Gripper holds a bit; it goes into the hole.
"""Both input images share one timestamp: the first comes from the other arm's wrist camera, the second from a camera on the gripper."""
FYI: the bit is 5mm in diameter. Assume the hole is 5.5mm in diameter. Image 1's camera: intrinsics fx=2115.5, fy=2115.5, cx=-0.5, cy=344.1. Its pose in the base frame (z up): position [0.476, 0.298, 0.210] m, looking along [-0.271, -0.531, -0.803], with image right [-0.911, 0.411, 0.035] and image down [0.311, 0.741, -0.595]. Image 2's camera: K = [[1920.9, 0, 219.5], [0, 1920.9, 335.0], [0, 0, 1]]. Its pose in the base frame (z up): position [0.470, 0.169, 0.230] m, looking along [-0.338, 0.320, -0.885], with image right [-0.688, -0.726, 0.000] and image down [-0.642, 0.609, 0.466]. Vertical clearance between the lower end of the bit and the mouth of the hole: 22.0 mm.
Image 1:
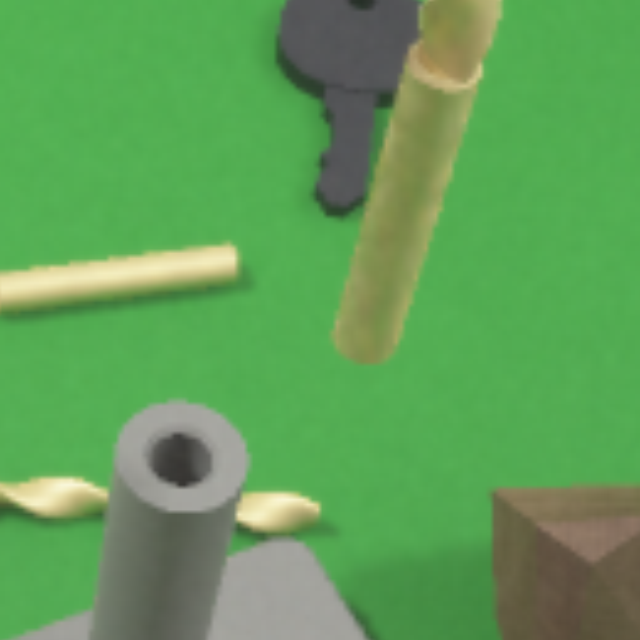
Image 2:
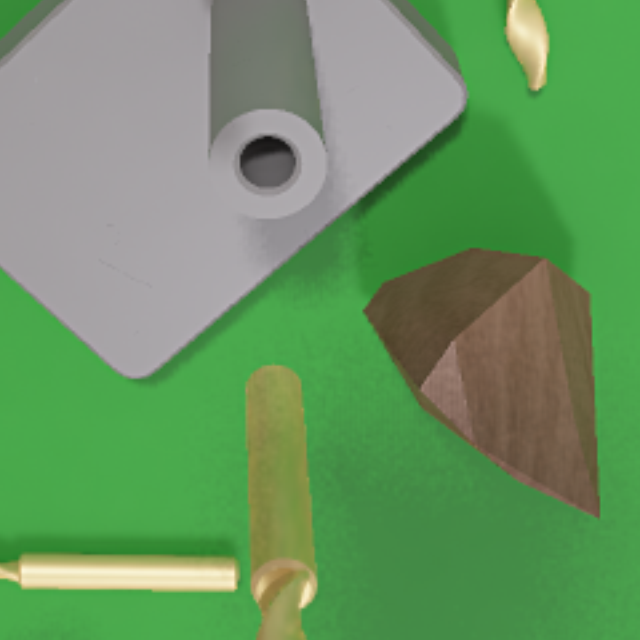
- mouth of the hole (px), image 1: (181, 456)
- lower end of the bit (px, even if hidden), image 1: (363, 342)
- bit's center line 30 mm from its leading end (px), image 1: (443, 69)
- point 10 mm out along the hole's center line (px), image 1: (194, 389)
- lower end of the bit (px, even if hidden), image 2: (273, 386)
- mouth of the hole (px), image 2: (267, 164)
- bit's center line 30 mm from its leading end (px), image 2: (283, 581)
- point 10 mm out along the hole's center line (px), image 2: (270, 207)
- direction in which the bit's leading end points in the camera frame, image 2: [0.00, -0.47, 0.88]
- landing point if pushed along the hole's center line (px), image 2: (268, 278)
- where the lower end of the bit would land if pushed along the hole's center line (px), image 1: (319, 496)
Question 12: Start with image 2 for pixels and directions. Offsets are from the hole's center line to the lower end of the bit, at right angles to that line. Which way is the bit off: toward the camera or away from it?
Away from the camera, 12.1 mm.
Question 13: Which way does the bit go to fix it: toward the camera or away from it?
Toward the camera, 12.1 mm.
